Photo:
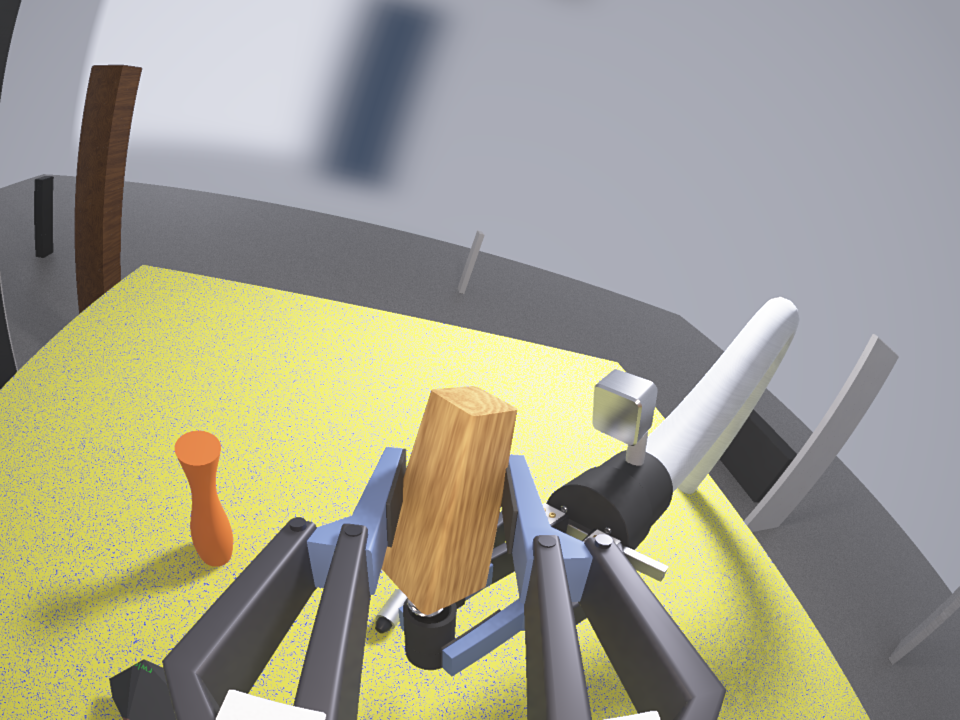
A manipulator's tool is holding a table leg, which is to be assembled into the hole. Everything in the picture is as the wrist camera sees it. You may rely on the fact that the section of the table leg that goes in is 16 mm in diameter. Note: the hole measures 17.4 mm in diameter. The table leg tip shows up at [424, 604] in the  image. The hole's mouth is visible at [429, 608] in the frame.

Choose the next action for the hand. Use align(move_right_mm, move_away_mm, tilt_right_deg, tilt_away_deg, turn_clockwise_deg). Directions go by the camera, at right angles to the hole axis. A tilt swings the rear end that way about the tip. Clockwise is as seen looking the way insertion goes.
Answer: align(2.2, 0.1, -9, 1, 0)

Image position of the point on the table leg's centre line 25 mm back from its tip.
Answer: [434, 565]

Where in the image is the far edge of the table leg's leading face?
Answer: [424, 592]

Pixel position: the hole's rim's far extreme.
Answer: [429, 594]

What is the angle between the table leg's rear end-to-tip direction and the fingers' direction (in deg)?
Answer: 89.7

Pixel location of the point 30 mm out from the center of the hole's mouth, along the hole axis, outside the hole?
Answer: [430, 559]

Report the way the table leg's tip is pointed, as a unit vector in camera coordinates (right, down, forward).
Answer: [-0.22, 0.95, 0.24]

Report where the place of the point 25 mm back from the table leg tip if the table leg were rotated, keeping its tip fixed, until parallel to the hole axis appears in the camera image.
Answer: [424, 563]

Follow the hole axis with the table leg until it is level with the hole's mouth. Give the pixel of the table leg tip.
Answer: [424, 608]

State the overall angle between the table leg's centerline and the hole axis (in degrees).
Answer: 8.9
